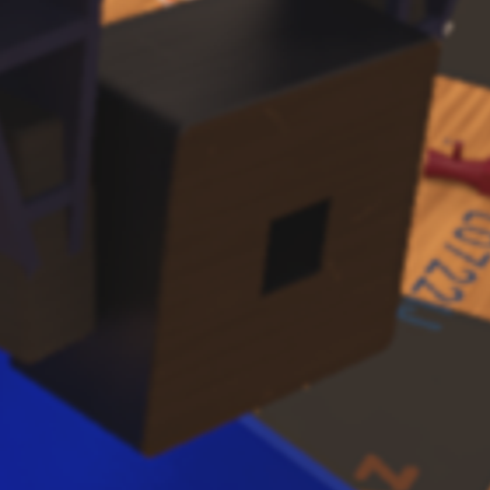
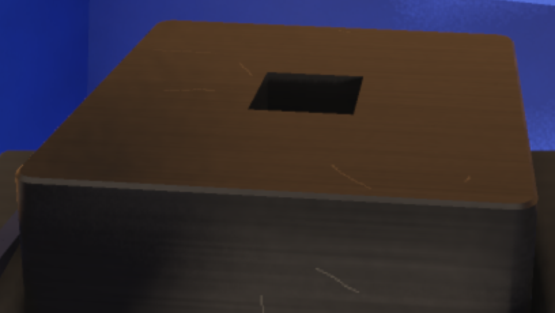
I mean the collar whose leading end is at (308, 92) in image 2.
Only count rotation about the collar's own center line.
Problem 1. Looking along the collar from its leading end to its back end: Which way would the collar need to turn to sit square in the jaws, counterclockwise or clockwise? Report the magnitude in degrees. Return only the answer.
Counterclockwise, 4°
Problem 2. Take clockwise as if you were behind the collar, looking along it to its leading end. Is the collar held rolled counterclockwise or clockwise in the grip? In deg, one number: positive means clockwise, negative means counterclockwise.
-4
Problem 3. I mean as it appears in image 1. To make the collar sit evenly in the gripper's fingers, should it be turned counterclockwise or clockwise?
Counterclockwise
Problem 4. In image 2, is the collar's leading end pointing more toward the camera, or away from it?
Toward
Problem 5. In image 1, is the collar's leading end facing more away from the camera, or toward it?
Toward
